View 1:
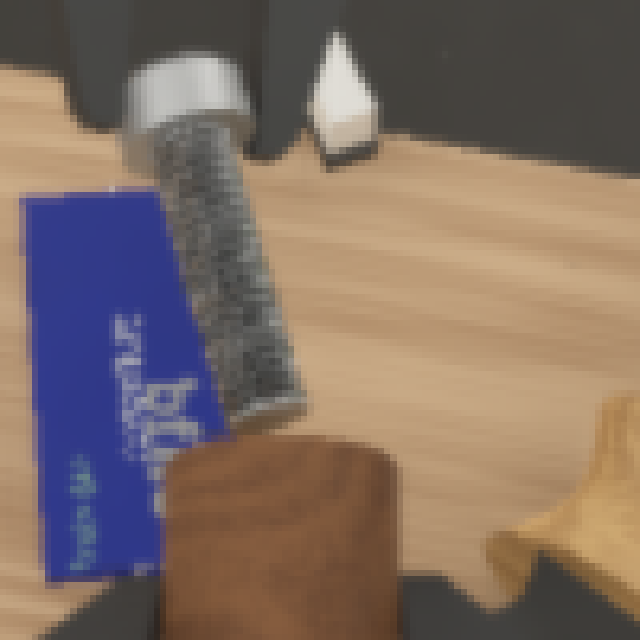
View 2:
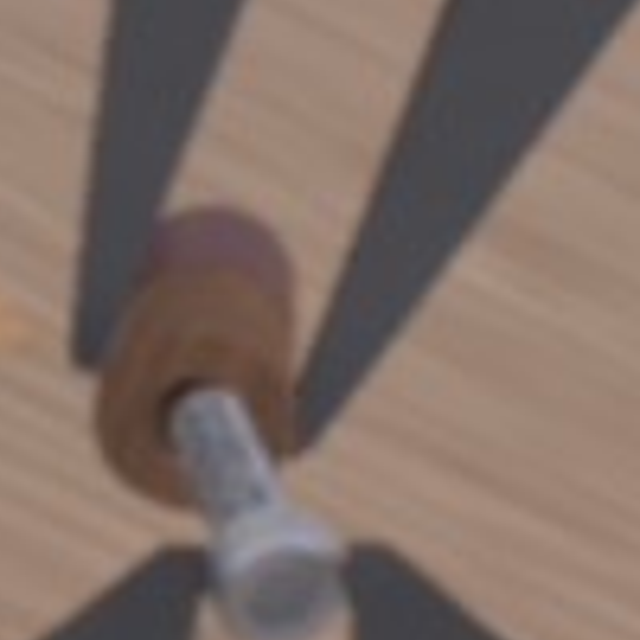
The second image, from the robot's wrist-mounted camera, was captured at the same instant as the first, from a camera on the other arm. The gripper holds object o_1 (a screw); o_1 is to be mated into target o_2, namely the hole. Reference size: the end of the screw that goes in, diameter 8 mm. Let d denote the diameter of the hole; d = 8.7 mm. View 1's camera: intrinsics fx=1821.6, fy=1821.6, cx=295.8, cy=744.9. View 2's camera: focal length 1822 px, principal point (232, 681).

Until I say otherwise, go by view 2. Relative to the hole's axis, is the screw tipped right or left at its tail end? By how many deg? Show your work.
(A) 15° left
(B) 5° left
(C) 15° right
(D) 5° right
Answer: Tip at (207, 423)
30 mm back along its center line: (277, 585)
If it were straight, that would be at (191, 560)
The difference has a component of 88.7 px right
At about 11.29 px/mm, that's 88.7 / 11.29 = 7.9 mm
Its tail end leans asin(7.9 / 30) = 15° that way, so its tip points left
=> C
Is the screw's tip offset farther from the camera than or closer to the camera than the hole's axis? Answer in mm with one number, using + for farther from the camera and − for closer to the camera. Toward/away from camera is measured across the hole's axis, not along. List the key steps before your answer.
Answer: View 2: tip at (207, 423), hole at (193, 424)
View 1: tip at (269, 420), hole at (280, 466)
Let g be the gap along the axis, d the offset away from view 2's camera, and s the offset to the right in view 2
s ≈ 1.5 mm
In view 2 it looks -0.3 mm out along the axis: 0.4 g + 0.92 d - 0.01 s = -0.3
In view 1 it looks 4.0 mm out along the axis: 0.96 g - 0.26 d + 0.07 s = 4.0
Solving: g = 3.6 mm, d = -1.9 mm
=> -1.9
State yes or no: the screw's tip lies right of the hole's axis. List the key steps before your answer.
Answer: Tip at (207, 423), hole at (193, 424)
Gap along the axis ≈ 3.6 mm
Pushed straight in, it lands at (209, 409)
Its miss has a component of 14.3 px right
Scale that way ≈ 9.63 px/mm
Offset = 14.3 / 9.63 = 1.5 mm
=> yes
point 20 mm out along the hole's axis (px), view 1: (279, 251)
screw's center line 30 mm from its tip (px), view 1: (178, 108)
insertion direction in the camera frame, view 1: [0.01, 0.99, -0.12]
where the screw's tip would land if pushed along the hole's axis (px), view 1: (269, 460)
